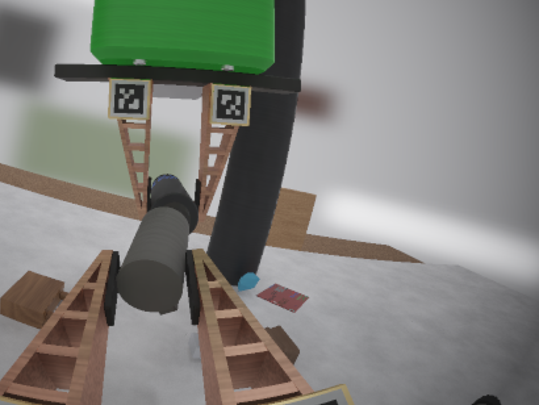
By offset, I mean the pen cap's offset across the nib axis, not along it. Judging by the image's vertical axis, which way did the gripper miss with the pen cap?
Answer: Up
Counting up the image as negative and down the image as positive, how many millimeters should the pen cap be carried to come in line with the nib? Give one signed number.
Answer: +3 mm
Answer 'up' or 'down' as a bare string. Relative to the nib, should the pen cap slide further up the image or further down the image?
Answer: down
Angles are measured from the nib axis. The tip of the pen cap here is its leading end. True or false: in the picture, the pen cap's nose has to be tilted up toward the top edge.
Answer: False
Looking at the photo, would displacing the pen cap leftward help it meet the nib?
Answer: No
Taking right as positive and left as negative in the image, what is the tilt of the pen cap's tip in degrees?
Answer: 9°
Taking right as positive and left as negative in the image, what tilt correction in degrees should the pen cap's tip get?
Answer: -9°
